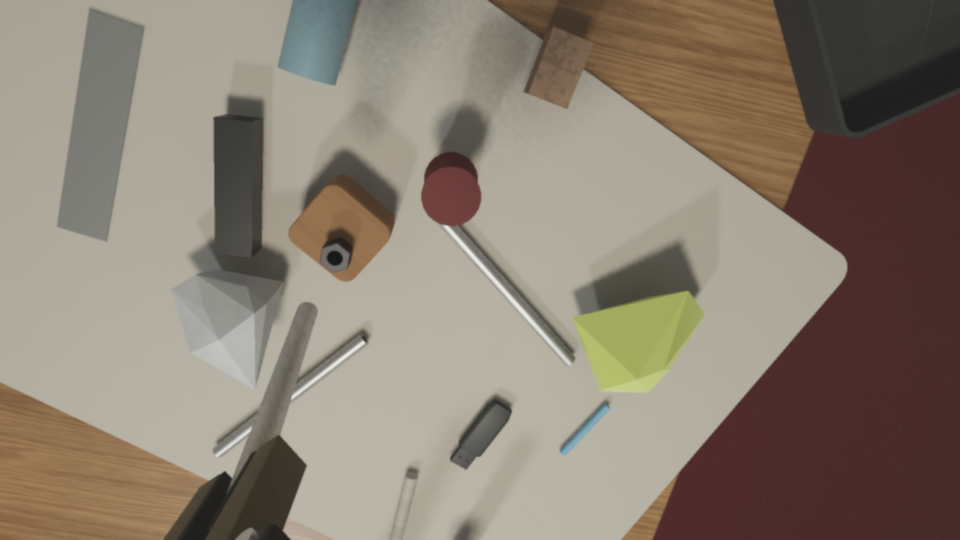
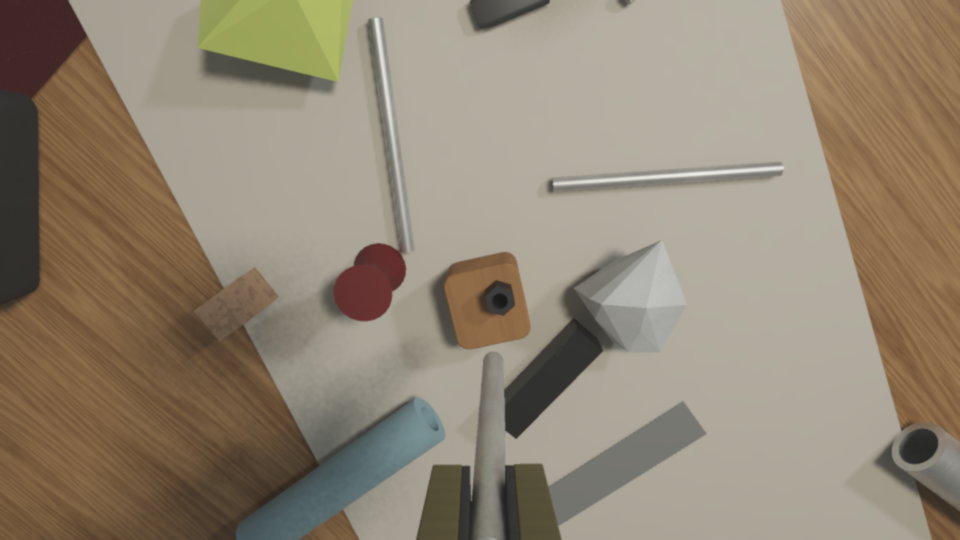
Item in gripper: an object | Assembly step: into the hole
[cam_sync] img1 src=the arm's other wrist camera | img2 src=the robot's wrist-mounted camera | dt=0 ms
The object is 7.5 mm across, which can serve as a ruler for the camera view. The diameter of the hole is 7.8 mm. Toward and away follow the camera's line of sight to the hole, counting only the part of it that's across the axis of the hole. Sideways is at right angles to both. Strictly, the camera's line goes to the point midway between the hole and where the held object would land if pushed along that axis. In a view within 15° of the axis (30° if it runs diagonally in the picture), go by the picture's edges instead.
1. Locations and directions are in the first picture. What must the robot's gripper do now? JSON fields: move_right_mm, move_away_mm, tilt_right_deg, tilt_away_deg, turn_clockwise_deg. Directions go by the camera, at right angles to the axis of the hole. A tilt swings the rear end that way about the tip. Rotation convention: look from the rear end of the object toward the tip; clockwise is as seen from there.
{"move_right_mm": -1.3, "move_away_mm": 3.5, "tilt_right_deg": -5, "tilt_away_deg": -1, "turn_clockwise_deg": 0}
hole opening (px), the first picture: (334, 258)
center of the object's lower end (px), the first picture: (307, 311)
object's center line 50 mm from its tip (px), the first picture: (282, 383)
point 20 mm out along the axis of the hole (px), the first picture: (327, 271)
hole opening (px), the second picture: (499, 301)
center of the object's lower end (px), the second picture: (493, 361)
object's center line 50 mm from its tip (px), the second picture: (491, 415)
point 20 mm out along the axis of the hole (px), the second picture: (500, 314)
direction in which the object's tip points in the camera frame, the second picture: [0.03, -0.16, 0.99]
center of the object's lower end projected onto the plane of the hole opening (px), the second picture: (492, 301)
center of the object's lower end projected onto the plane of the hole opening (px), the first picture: (340, 253)
